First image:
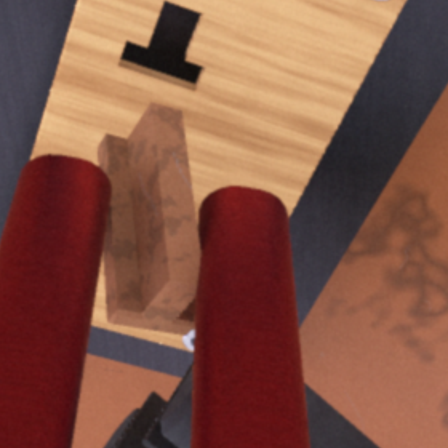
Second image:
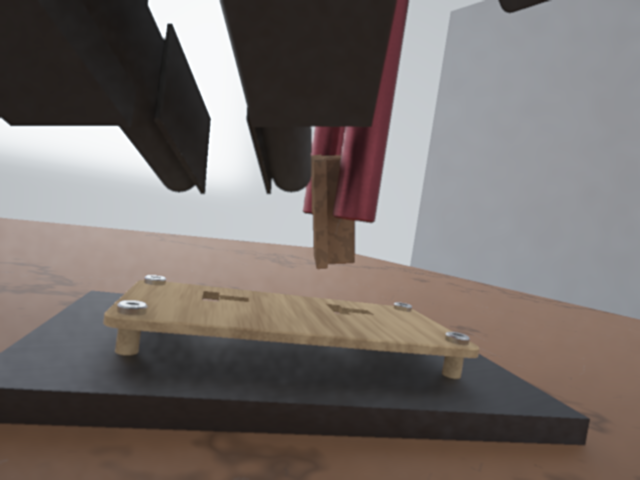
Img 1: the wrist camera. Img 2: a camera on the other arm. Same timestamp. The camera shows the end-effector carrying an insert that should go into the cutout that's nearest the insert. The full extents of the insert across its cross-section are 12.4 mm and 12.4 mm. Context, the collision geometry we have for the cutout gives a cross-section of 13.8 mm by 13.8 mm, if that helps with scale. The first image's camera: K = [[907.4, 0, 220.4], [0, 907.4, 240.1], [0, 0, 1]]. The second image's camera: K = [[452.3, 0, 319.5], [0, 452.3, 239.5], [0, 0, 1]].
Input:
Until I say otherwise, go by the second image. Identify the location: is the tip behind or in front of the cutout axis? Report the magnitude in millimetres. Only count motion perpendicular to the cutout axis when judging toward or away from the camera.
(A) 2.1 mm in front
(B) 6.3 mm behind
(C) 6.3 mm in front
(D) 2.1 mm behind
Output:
A
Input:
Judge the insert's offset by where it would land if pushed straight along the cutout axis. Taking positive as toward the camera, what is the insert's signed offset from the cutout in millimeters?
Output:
+2.1 mm
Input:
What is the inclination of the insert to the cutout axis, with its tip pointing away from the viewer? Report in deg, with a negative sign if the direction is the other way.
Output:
15
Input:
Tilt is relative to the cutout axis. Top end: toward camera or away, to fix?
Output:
away
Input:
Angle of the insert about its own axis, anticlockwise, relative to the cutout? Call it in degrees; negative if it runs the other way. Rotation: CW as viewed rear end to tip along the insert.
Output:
-7
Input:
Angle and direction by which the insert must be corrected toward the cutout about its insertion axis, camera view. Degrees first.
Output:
7° counterclockwise
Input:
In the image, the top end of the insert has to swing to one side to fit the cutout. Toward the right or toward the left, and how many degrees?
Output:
Toward the right, 8°
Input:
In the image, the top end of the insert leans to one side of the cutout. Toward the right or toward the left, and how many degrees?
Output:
Toward the left, 8°
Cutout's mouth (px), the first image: (170, 44)
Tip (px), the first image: (149, 129)
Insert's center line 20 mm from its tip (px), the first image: (159, 233)
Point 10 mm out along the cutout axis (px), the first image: (167, 73)
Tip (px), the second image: (334, 261)
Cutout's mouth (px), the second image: (350, 310)
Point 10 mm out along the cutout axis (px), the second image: (355, 279)
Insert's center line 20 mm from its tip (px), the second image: (333, 199)
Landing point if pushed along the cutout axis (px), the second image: (327, 307)
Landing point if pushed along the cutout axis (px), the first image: (154, 82)
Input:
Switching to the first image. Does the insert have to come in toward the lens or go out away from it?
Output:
in
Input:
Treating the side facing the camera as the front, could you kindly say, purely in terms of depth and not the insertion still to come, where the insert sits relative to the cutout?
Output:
Behind it
